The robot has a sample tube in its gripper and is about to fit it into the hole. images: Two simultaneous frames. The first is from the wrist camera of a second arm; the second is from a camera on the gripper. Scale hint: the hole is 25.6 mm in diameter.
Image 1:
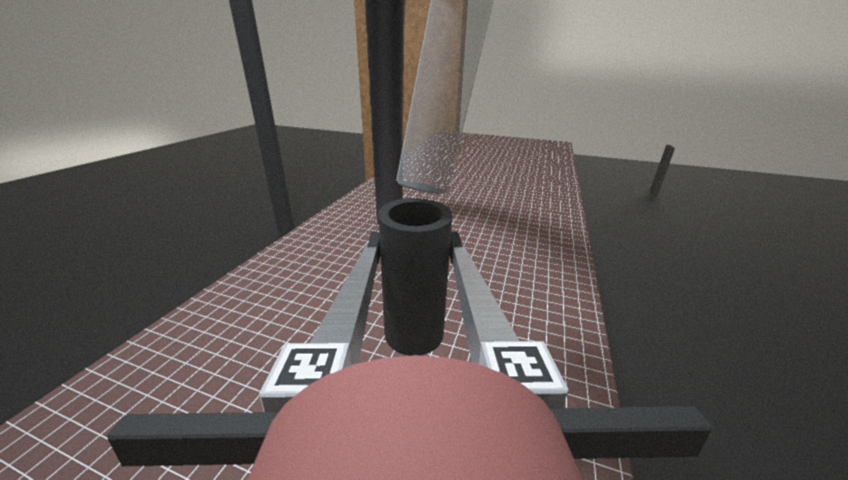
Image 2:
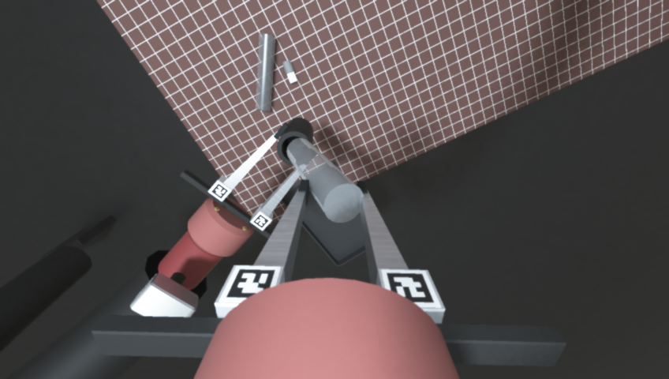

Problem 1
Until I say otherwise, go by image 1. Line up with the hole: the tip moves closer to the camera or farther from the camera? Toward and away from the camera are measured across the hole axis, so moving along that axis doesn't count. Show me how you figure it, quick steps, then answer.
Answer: Image 1: tip at x=422, y=187, hole at x=415, y=213
Image 2: tip at x=299, y=150, hole at x=294, y=149
Let g be the gap along the axis, d the offset away from image 1's camera, and s the offset to the right in image 1
s ≈ 2.9 mm
In image 1 it looks 12.1 mm out along the axis: 0.89 g + 0.45 d = 12.1
In image 2 it looks 0.1 mm out along the axis: 0.29 g - 0.85 d + 0.44 s = 0.1
Solving: g = 11.0 mm, d = 5.1 mm
Final answer: Closer
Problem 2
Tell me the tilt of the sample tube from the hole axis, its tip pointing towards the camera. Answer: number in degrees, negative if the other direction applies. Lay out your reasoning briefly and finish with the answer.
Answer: If it were straight, the sample tube would be seen about 68° from end-on
It's seen about 80° from end-on
Its rear end leans 80 - 68 = 12° farther from the camera, so its tip points closer to the camera
Final answer: +12
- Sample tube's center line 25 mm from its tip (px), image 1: x=433, y=132
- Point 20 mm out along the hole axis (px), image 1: x=415, y=172
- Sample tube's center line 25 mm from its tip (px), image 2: x=306, y=158
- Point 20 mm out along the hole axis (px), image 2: x=293, y=155
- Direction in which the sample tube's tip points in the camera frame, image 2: [-0.33, -0.37, 0.87]
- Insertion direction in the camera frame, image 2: [-0.06, -0.40, 0.92]
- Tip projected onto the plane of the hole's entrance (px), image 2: x=300, y=147
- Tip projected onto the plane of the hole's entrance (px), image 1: x=421, y=208
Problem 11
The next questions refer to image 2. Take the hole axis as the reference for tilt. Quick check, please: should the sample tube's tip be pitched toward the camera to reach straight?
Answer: Yes
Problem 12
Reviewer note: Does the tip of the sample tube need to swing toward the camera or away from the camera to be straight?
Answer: The tip needs to swing 5° toward the camera.
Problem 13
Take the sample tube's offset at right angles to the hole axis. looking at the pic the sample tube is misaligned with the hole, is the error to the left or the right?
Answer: to the right
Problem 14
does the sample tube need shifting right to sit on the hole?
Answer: no
